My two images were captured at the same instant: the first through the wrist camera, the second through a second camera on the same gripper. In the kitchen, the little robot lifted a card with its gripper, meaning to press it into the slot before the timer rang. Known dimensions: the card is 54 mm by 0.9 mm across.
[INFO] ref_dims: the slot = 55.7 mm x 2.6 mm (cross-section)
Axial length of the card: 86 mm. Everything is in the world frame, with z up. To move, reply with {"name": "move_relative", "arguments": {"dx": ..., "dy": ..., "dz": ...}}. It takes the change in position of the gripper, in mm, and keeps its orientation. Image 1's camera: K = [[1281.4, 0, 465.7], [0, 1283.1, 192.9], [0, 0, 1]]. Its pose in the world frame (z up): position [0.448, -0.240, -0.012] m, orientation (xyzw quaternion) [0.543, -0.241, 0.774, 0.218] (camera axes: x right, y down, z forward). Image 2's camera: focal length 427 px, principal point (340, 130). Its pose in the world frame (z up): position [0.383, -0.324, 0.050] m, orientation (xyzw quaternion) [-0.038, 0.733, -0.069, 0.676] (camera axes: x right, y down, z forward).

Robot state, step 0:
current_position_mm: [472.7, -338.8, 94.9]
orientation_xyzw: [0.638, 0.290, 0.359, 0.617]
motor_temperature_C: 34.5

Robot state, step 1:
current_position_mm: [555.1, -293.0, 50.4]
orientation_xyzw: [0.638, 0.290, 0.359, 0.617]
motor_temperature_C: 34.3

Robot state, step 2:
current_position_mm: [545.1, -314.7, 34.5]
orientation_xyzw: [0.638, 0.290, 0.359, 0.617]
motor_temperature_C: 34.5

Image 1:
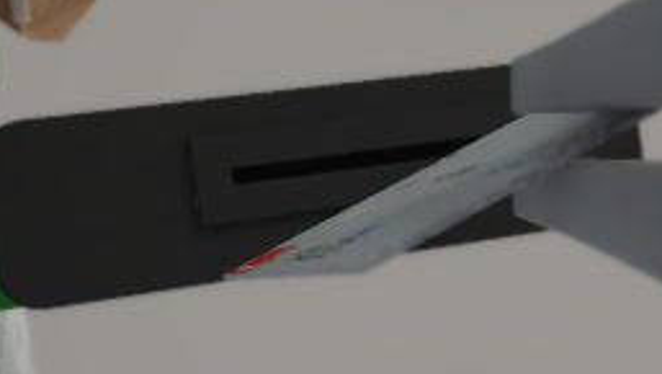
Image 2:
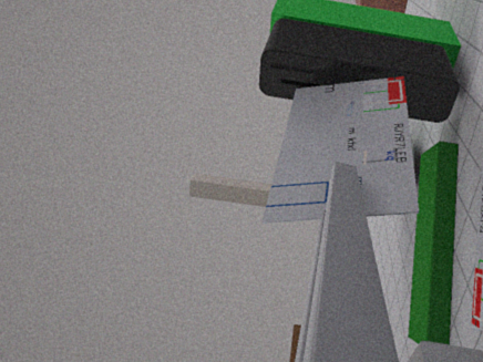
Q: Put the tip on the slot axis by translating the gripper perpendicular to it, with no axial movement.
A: {"name": "move_relative", "arguments": {"dx": 3.3, "dy": 4.3, "dz": 5.8}}
